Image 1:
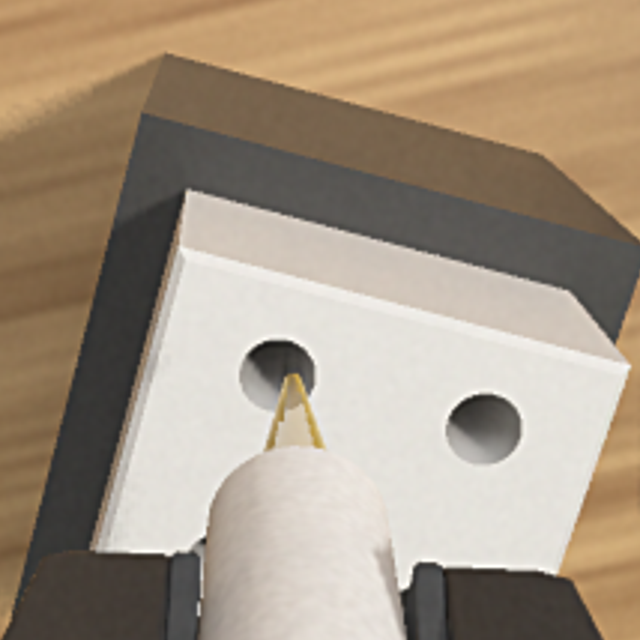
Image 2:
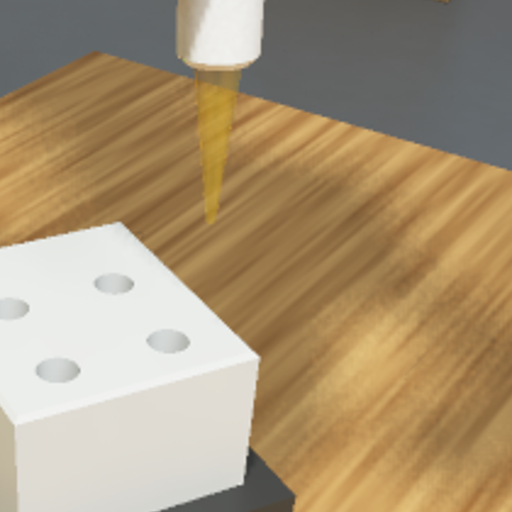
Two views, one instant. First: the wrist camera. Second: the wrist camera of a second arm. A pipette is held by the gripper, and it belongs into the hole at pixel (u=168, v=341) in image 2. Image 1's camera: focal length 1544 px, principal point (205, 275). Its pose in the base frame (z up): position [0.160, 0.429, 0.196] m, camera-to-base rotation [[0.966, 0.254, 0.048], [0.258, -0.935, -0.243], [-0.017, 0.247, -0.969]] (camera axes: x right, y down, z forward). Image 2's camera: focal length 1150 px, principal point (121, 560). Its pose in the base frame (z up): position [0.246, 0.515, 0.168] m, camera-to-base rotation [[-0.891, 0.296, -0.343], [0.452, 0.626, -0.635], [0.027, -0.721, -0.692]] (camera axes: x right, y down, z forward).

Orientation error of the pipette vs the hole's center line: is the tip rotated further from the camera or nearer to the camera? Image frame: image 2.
nearer
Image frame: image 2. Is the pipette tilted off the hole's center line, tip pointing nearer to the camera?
yes
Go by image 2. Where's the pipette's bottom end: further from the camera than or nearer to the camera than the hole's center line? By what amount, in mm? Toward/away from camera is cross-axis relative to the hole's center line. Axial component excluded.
nearer, 4.7 mm
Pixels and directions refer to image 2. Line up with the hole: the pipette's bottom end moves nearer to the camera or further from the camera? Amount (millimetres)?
further, 4.7 mm
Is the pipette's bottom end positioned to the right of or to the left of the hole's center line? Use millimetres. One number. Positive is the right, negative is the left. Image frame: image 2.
4.5
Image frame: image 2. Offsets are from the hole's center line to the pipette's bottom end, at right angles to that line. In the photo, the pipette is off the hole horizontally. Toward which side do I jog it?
The left side
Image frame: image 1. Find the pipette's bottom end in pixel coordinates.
(292, 381)
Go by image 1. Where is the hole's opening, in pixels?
(277, 375)
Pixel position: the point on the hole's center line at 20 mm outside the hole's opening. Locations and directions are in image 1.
(285, 466)
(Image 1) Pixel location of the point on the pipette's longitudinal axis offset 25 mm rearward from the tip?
(299, 568)
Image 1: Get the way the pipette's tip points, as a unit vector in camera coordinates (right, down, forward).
[0.04, -0.32, 0.95]
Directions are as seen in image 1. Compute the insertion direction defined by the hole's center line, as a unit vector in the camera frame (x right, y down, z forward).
[0.02, -0.25, 0.97]
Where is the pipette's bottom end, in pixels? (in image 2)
(210, 221)
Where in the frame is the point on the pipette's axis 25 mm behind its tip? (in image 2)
(220, 12)
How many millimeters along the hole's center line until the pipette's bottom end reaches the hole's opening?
21.3 mm
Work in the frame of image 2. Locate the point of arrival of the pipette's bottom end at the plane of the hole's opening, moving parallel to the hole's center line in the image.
(198, 361)
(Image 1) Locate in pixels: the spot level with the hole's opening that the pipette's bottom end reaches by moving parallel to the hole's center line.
(282, 298)
